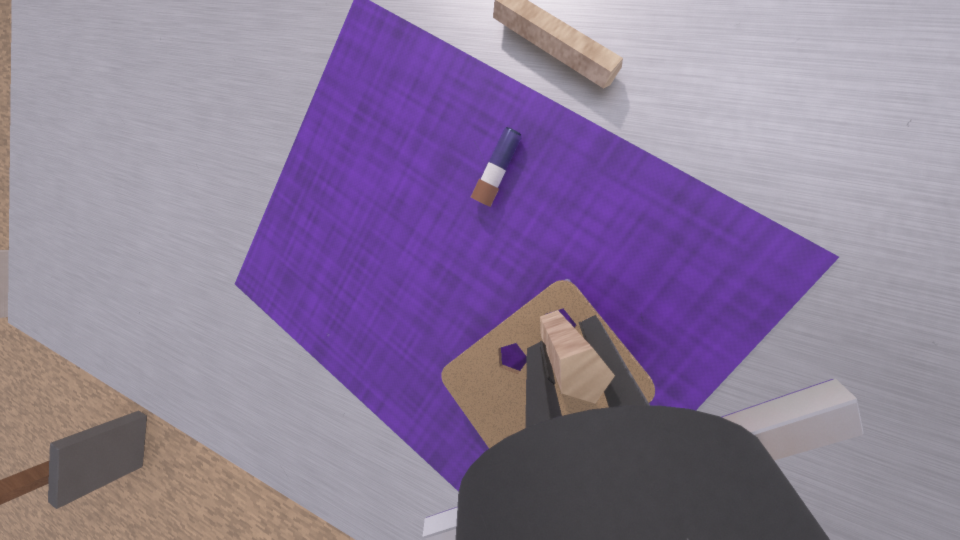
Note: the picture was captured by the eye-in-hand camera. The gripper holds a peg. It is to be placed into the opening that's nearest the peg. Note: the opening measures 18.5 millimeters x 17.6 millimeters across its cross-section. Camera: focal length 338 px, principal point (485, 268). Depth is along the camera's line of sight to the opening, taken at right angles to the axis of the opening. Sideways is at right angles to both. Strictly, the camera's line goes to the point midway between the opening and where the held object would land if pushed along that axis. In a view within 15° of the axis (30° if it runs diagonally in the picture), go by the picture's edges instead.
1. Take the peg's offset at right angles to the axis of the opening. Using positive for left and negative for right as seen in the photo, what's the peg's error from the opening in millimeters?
+2 mm
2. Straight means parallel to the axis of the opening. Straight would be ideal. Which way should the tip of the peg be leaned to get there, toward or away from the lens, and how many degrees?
Toward the lens, 9°
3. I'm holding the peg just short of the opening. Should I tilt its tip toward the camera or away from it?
Toward the camera.
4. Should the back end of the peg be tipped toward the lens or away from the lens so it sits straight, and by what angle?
Away from the lens, 9°
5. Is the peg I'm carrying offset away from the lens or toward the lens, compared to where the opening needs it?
It's offset toward the lens.
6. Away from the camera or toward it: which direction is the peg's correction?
Away from the camera.
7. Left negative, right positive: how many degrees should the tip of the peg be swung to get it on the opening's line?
11°
